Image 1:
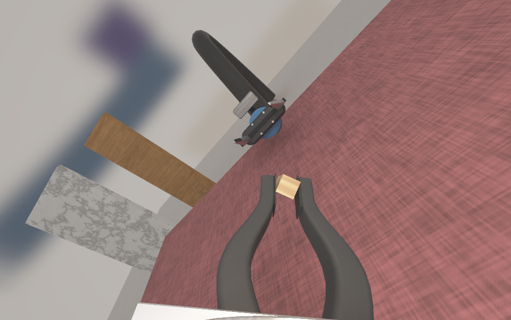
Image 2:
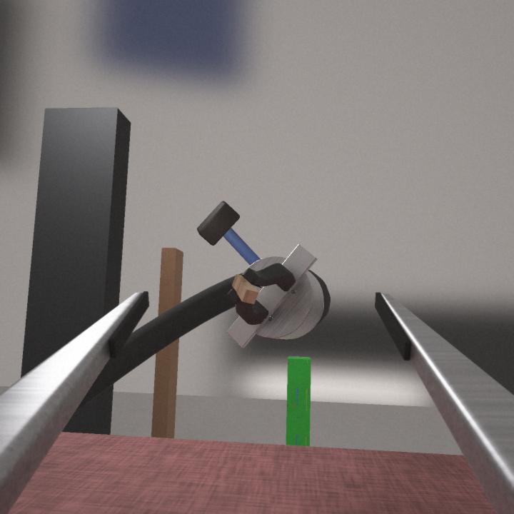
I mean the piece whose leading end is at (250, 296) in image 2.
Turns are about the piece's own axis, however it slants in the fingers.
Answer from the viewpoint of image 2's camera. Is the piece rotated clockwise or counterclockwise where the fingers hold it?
counterclockwise
